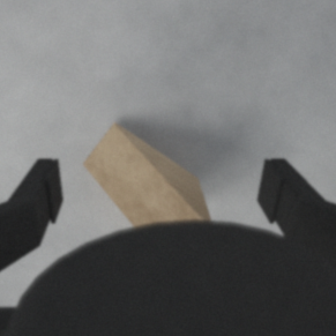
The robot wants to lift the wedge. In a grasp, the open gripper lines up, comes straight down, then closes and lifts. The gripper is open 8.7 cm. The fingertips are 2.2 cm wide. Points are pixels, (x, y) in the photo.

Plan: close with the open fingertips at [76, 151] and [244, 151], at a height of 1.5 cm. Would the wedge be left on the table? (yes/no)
yes
